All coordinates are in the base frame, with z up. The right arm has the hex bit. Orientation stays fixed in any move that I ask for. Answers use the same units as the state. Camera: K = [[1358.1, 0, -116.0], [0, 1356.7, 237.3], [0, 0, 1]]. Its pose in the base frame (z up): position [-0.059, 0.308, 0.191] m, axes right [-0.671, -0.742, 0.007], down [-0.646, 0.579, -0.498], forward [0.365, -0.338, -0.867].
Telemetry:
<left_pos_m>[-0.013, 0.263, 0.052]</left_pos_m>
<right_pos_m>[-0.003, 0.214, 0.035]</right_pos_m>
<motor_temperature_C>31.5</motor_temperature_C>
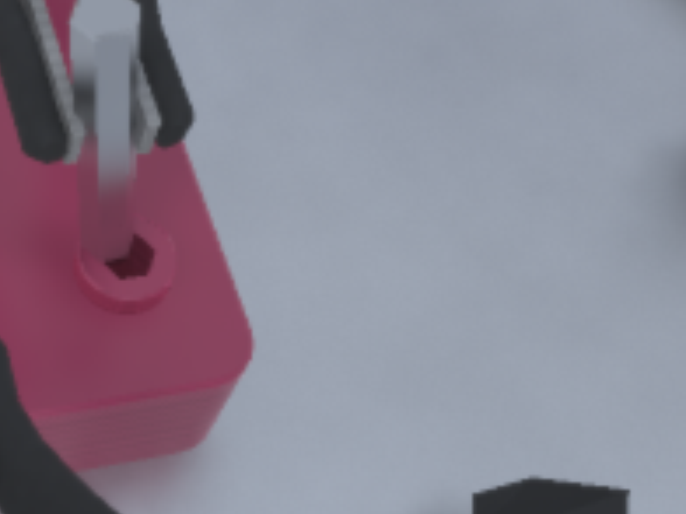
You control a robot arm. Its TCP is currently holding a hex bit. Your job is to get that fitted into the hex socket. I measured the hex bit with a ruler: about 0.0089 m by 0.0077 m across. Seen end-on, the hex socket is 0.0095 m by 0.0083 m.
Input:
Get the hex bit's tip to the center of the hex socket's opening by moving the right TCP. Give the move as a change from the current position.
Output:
[-0.004, -0.001, -0.002]
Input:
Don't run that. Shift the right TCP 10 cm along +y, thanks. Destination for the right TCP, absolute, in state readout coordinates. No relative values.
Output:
[-0.003, 0.314, 0.035]
